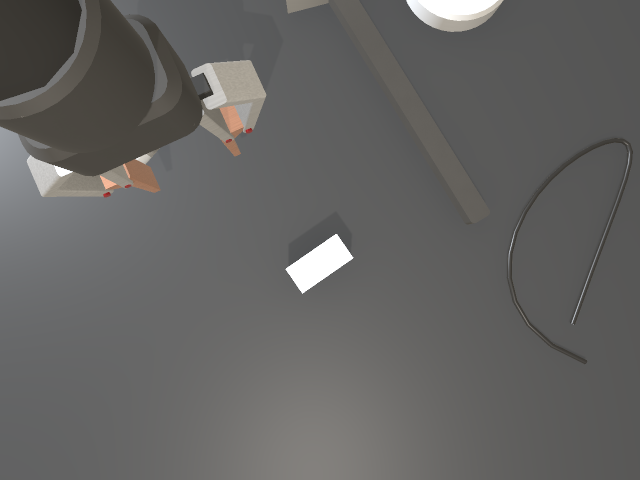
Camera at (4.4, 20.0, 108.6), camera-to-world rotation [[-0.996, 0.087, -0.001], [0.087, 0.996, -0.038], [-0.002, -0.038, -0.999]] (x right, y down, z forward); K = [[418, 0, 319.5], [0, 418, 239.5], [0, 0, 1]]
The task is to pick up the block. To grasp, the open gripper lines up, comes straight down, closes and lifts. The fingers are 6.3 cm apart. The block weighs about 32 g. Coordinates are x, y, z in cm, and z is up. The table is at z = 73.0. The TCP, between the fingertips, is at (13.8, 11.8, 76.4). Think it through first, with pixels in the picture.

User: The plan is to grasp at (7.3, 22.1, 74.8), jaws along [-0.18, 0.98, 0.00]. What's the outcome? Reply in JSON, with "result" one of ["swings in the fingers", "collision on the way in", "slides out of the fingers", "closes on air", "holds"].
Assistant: Open fingertips: (277, 247) and (297, 322)
Their height above the table: 1.8 cm
Way in: clear.
The fingers overlap it by 1.4 cm from their tips.
They meet a corner or a slope.
That's too steep for friction to hold.
Answer: {"result": "slides out of the fingers"}
